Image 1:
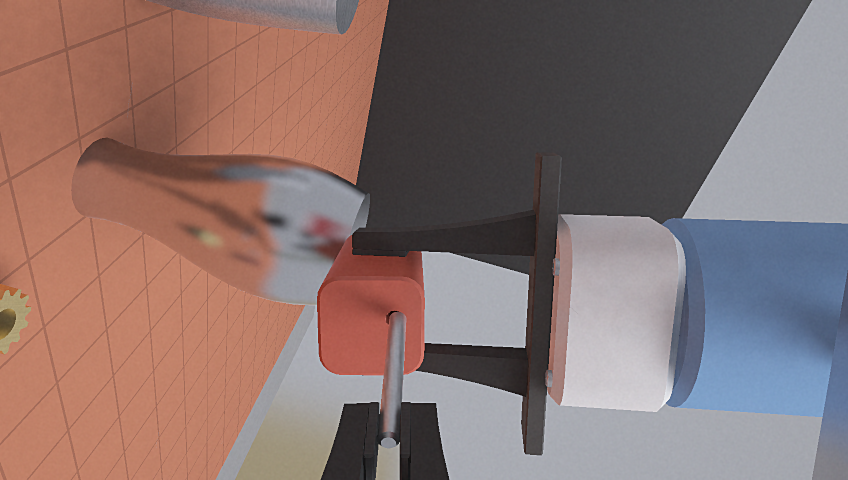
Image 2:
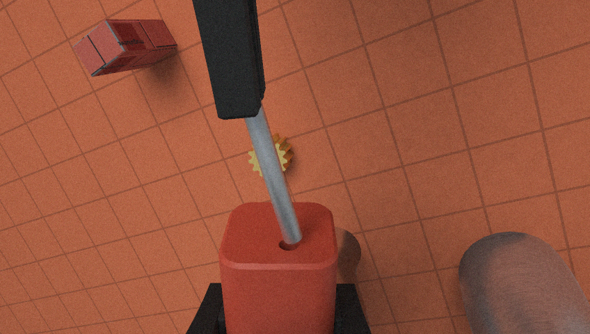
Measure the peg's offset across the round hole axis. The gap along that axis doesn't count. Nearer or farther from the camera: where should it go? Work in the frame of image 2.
farther

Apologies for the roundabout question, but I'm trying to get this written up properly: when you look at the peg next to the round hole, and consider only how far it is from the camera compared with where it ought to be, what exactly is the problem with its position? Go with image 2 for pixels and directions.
It's too close to the camera

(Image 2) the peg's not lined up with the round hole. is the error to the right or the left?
to the right

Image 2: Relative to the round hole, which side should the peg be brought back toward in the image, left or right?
Left

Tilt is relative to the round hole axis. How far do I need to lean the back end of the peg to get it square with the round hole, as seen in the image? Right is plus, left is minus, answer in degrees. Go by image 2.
15°

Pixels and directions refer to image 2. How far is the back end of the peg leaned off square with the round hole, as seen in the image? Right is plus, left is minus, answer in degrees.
-15°
